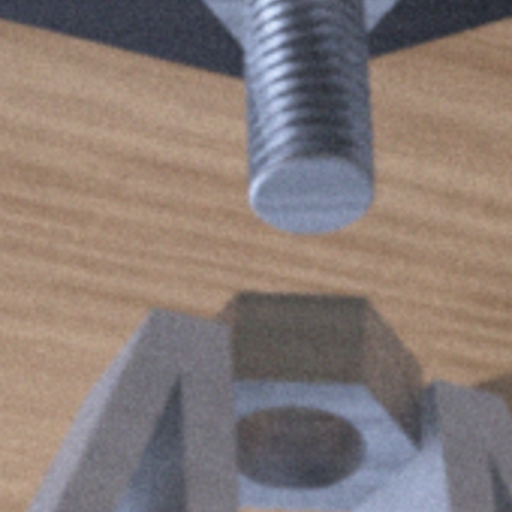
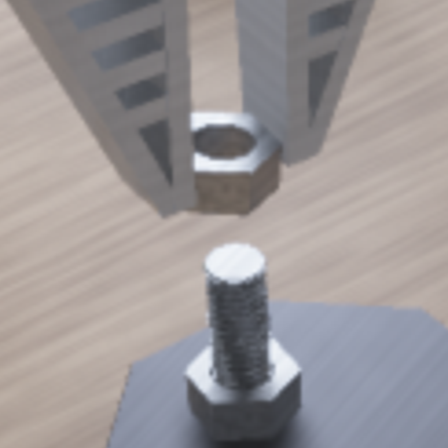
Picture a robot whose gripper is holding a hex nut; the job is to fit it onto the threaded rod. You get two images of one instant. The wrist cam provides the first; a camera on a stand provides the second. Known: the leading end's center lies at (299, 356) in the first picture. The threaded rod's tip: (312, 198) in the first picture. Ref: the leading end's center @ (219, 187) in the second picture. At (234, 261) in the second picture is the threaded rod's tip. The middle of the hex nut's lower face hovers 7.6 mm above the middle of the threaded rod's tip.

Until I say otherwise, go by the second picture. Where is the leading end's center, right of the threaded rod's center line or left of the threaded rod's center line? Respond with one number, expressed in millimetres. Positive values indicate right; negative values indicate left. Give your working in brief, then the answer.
Leading end at (219, 187), threaded rod at (234, 261)
Gap along the axis ≈ 7.6 mm
Pushed straight on, it lands at (224, 252)
Its miss has a component of 9.4 px left
Scale that way ≈ 10.62 px/mm
Offset = 9.4 / 10.62 = 0.9 mm
Answer: -0.9

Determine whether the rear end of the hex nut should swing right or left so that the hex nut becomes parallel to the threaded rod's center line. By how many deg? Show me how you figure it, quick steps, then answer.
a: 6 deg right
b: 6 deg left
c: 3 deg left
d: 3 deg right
Leading end at (219, 187)
10 mm back along its center line: (223, 96)
If it were straight, that would be at (213, 98)
The difference has a component of 11.0 px right
At about 11.02 px/mm, that's 11.0 / 11.02 = 1.0 mm
Its rear end leans asin(1.0 / 10) = 6° that way, so its leading end points left
Answer: b

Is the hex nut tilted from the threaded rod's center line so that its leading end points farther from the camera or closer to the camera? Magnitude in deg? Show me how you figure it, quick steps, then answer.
Leading end at (219, 187)
10 mm back along its center line: (223, 96)
If it were straight, that would be at (213, 98)
The difference has a component of 1.3 px farther from the camera
At about 6.08 px/mm, that's 1.3 / 6.08 = 0.2 mm
Its rear end leans asin(0.2 / 10) = 1° that way, so its leading end points closer to the camera
Answer: 1 deg closer
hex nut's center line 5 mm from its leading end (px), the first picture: (294, 447)
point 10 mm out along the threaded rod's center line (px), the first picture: (319, 380)
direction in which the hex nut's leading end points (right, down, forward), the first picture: [0.09, -0.84, 0.53]
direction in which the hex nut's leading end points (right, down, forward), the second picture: [-0.03, 0.81, 0.59]
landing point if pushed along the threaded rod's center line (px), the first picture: (294, 220)
